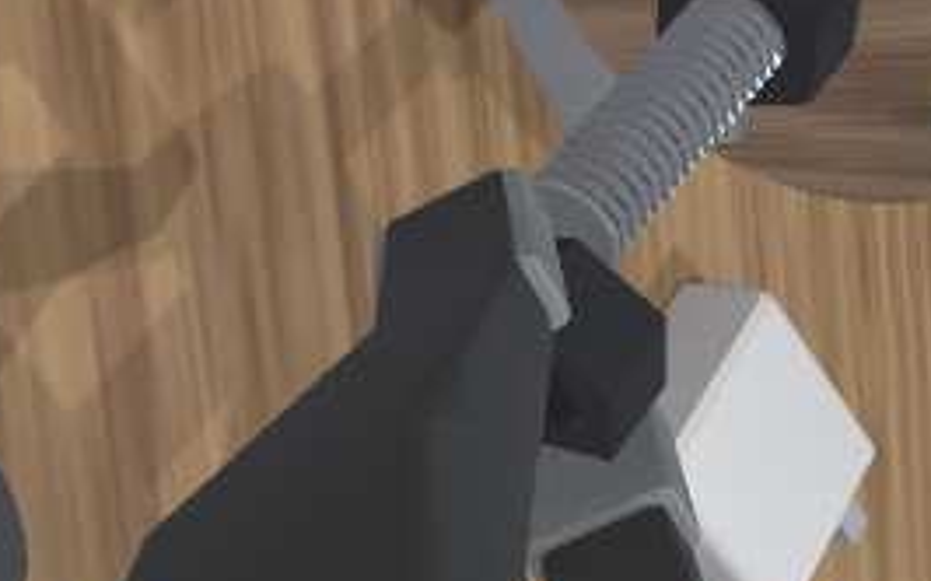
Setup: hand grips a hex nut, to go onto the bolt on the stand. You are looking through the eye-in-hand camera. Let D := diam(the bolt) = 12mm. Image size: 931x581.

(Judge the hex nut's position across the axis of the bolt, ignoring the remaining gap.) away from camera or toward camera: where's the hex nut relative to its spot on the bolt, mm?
away from camera, 3 mm

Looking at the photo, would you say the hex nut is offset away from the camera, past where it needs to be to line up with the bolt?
Yes

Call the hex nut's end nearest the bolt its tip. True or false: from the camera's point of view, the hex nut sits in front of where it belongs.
False

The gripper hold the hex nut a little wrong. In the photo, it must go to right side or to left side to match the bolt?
Left side

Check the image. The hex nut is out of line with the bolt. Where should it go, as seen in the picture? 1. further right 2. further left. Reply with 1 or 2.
2
